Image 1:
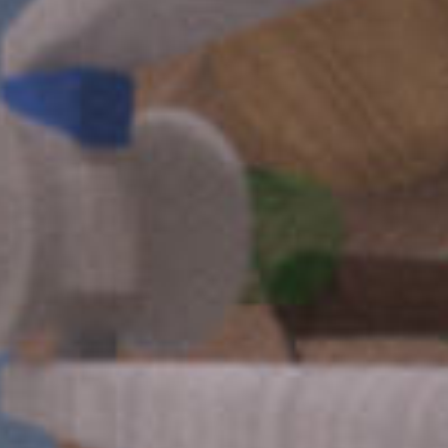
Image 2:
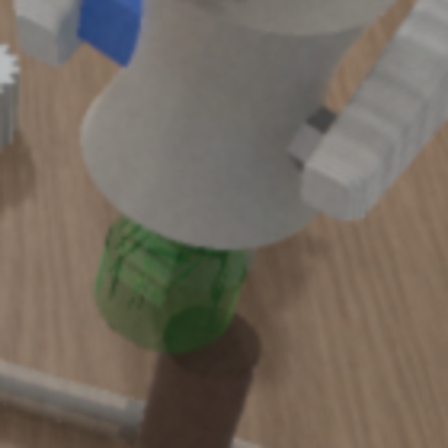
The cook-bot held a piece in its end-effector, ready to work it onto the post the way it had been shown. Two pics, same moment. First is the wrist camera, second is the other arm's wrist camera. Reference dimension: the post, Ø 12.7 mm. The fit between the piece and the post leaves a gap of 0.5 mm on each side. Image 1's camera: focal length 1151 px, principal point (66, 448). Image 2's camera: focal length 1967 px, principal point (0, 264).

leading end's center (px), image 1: (290, 238)
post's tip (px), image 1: (305, 295)
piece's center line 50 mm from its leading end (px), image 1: (10, 231)
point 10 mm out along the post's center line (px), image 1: (260, 294)
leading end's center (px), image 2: (162, 300)
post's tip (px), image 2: (212, 342)
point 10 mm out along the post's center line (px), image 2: (227, 290)
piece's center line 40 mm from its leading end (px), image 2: (230, 71)
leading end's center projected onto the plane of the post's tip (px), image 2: (159, 314)
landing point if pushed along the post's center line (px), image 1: (302, 239)
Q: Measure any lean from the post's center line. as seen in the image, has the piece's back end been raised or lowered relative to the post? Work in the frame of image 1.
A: it's been lowered.
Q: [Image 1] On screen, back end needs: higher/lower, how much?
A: Higher, 1.7°
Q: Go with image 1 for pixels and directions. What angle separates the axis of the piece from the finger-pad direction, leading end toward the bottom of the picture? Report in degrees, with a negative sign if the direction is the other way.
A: -3.2
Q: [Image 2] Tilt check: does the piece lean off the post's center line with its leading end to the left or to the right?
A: left
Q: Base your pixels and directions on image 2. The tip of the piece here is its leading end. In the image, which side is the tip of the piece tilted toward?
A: Left
